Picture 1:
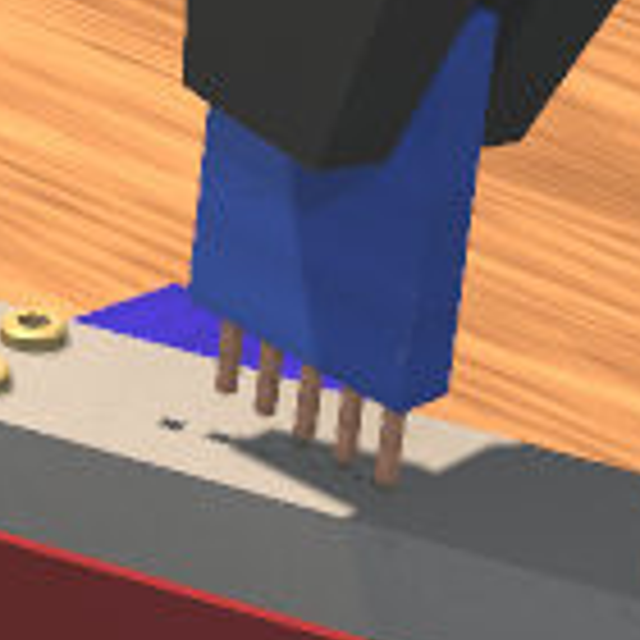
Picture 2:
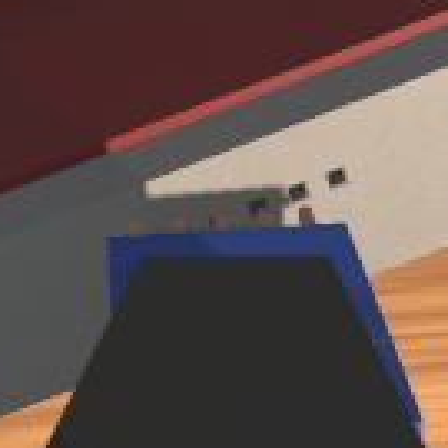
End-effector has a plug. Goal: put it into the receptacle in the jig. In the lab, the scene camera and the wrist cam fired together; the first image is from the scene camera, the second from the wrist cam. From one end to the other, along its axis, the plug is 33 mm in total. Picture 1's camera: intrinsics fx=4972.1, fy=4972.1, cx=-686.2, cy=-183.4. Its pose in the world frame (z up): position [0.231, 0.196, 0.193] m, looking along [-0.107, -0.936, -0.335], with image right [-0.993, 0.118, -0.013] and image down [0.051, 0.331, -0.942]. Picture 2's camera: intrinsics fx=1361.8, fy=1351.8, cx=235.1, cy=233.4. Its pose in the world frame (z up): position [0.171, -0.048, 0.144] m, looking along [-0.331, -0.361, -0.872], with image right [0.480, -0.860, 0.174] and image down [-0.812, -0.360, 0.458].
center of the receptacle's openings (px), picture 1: [269, 449]
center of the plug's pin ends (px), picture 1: [304, 434]
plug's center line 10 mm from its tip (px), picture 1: [320, 299]
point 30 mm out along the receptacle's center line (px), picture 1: [293, 28]
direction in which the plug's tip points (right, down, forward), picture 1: [-0.03, 0.92, 0.39]
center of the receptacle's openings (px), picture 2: [259, 208]
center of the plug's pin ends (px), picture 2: [219, 217]
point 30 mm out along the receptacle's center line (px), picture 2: [346, 409]
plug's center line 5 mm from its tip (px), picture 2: [225, 245]
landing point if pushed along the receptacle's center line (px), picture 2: [214, 201]
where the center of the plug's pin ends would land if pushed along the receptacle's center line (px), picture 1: [302, 474]

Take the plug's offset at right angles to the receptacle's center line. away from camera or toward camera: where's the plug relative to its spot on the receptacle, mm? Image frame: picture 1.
toward camera, 3.3 mm

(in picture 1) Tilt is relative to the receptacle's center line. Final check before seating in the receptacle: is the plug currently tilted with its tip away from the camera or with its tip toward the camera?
It is tilted with its tip 3° away from the camera.

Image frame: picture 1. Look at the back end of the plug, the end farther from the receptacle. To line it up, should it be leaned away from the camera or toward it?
Away

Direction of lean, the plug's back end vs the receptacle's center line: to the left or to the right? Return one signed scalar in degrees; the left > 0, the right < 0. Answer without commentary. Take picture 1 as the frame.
-3

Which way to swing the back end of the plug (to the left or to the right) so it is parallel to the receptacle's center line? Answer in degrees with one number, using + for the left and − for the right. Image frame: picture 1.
3

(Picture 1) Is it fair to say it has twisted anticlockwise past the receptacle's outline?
No

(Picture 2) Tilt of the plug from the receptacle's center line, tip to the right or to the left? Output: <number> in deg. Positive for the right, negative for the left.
4

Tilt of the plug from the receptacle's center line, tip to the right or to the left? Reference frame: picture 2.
right

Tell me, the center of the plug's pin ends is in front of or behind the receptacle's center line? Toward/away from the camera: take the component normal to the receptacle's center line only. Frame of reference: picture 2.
in front

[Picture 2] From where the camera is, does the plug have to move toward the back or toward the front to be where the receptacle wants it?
back
